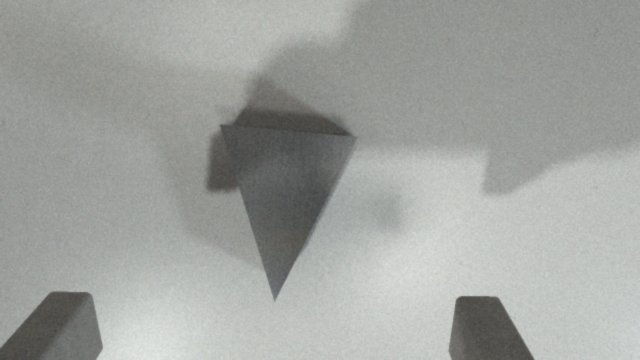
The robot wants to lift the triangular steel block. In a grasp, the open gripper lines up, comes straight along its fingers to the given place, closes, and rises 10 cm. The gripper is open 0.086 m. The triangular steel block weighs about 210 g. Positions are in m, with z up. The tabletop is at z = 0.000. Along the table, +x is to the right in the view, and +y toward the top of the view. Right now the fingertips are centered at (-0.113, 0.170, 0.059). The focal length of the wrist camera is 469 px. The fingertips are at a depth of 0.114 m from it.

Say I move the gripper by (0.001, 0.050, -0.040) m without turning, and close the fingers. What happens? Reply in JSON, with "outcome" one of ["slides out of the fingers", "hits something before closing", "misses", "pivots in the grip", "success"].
{"outcome": "success"}

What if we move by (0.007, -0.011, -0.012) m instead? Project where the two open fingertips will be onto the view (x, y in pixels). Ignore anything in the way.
(148, 343) and (465, 347)

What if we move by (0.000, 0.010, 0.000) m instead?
(96, 283) and (452, 287)
